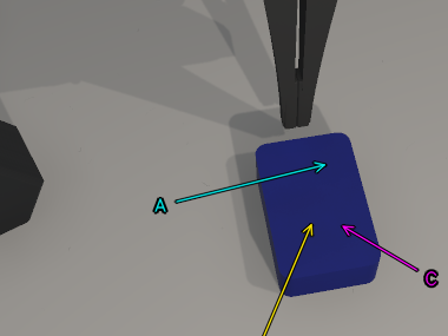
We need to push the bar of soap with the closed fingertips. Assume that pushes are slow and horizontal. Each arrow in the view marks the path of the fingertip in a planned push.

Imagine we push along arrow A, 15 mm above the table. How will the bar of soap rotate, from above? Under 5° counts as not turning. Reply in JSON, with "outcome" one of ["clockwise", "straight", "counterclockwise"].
{"outcome": "clockwise"}
